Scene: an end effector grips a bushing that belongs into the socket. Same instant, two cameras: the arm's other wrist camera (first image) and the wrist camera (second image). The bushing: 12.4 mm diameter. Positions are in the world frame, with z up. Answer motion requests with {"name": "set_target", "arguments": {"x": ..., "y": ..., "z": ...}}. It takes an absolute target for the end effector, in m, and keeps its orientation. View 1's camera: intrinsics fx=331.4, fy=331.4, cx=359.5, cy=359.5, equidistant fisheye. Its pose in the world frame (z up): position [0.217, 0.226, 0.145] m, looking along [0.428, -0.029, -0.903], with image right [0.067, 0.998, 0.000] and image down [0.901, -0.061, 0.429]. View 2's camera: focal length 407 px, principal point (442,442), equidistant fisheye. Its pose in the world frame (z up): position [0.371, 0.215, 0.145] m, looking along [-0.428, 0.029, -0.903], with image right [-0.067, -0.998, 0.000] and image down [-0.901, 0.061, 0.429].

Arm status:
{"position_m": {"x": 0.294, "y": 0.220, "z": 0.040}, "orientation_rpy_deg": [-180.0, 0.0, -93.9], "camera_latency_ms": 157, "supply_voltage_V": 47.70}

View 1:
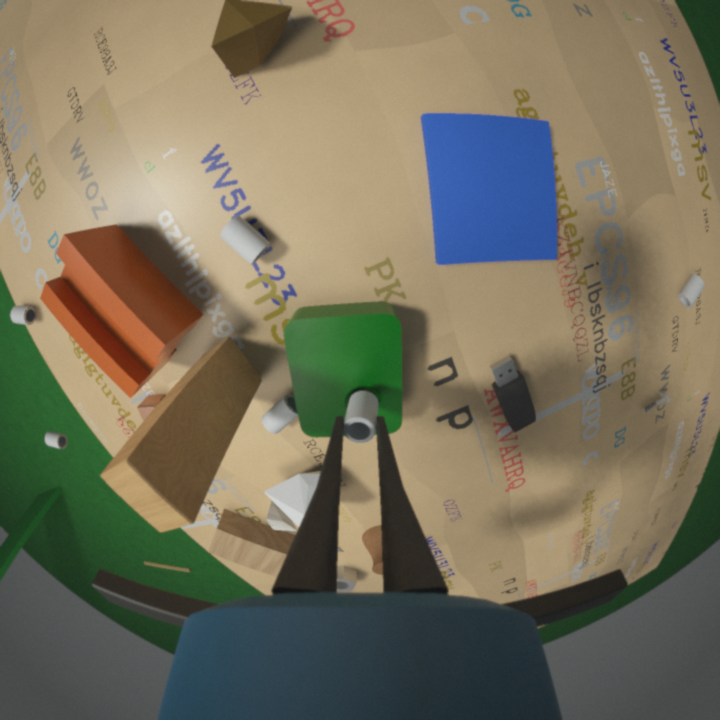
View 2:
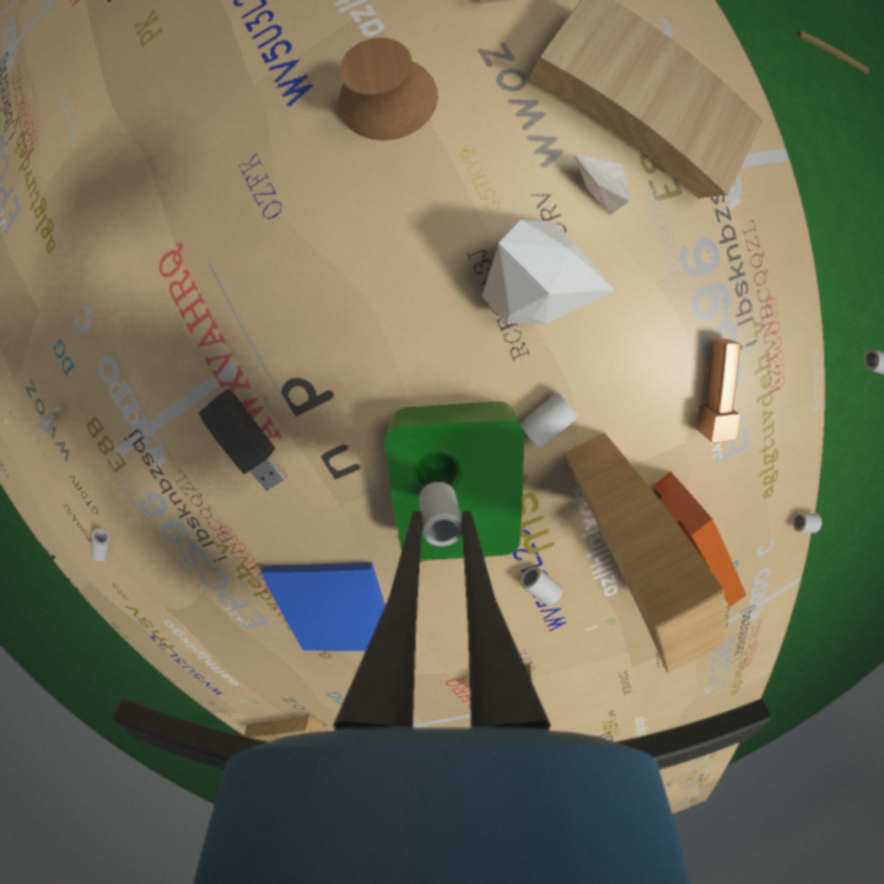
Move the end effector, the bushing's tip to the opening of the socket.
{"name": "set_target", "arguments": {"x": 0.299, "y": 0.220, "z": 0.032}}
